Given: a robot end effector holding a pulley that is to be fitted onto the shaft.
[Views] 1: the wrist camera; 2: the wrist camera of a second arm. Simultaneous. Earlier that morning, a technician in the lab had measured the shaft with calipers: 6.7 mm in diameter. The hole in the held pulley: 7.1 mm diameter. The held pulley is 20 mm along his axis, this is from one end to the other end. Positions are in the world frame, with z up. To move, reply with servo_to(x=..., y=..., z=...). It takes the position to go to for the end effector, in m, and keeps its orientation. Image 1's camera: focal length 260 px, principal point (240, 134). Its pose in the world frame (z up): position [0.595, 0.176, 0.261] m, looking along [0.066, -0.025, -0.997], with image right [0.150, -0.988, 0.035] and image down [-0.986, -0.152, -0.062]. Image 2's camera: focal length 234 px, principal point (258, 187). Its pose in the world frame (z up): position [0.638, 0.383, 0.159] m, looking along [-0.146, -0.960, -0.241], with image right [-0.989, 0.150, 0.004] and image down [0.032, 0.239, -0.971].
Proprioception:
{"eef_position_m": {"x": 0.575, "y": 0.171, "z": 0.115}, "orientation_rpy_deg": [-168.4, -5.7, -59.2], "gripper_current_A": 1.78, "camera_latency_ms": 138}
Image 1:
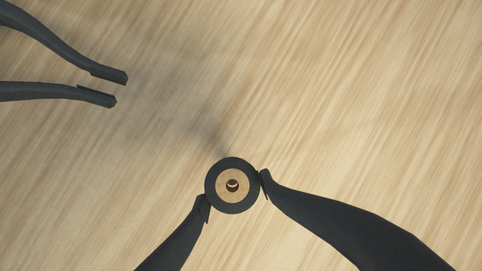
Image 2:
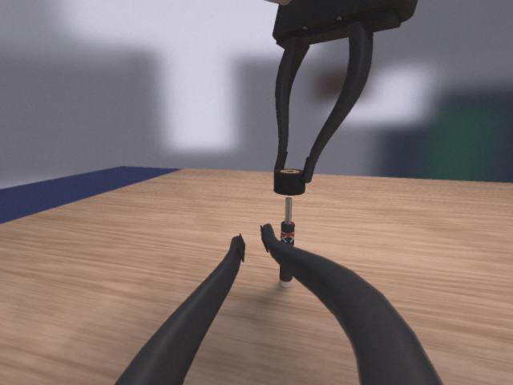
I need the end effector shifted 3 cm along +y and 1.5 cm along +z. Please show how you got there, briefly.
Now at {"x": 0.575, "y": 0.171, "z": 0.115}
Move by {"x": 0.000, "y": 0.030, "z": 0.015}
x: 0.575 + 0.000 = 0.575
y: 0.171 + 0.030 = 0.201
z: 0.115 + 0.015 = 0.130
Answer: servo_to(x=0.575, y=0.201, z=0.130)
